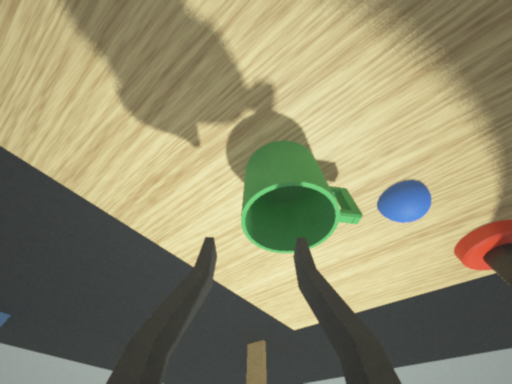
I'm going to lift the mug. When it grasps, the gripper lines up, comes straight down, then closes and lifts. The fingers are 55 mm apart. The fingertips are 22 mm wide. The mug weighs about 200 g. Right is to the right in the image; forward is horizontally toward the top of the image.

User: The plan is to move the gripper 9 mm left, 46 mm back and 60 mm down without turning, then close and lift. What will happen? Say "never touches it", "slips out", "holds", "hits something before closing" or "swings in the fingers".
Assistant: hits something before closing

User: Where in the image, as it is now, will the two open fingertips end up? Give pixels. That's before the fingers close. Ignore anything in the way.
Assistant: [221, 229] and [272, 230]

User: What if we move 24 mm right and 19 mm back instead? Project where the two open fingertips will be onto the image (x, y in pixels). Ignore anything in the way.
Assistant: [250, 264] and [323, 264]

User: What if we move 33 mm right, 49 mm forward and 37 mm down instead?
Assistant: [262, 159] and [341, 160]

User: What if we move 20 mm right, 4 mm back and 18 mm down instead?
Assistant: [246, 231] and [316, 232]

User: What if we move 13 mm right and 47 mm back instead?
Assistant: [237, 284] and [303, 284]

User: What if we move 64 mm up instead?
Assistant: [192, 363] and [316, 364]

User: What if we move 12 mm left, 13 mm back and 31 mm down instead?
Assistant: [209, 228] and [274, 228]

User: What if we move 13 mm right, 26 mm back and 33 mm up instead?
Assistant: [231, 314] and [317, 315]

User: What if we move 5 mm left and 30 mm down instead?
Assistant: [216, 217] and [283, 218]
